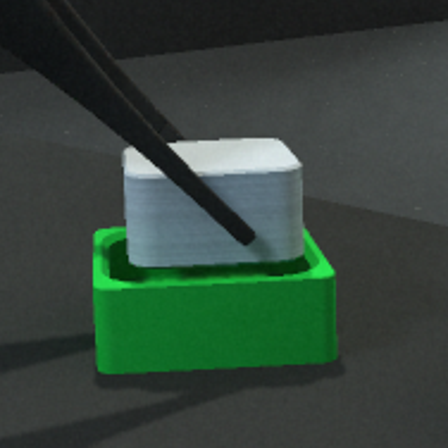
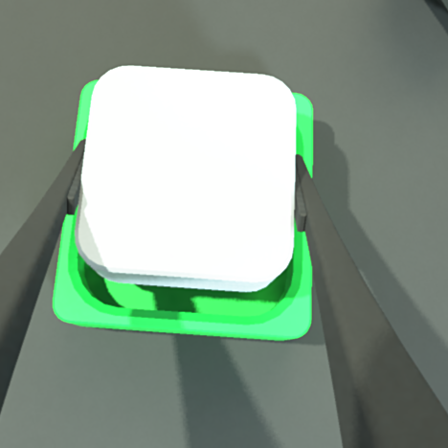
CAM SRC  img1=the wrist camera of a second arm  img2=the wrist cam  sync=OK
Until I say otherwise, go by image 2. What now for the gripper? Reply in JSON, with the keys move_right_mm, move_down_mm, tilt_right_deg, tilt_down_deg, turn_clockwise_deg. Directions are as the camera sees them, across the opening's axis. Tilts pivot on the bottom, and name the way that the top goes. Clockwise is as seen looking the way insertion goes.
{"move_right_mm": 0.1, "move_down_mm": 1.7, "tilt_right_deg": 0, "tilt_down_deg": 0, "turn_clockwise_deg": 0}
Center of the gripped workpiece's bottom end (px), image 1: [211, 244]
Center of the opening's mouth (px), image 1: [205, 250]
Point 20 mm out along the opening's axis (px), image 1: [201, 175]
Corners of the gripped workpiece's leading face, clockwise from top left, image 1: [129, 228], [279, 220], [305, 261], [132, 270]
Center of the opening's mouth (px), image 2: [189, 200]
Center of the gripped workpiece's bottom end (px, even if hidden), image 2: [189, 192]
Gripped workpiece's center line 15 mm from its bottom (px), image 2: [189, 177]
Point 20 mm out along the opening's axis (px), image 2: [189, 180]
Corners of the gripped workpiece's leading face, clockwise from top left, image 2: [110, 102], [279, 114], [275, 290], [90, 277]
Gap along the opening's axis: 1.5 mm
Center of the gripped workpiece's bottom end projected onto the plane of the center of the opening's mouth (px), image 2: [189, 193]
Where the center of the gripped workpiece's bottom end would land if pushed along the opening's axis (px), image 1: [211, 249]
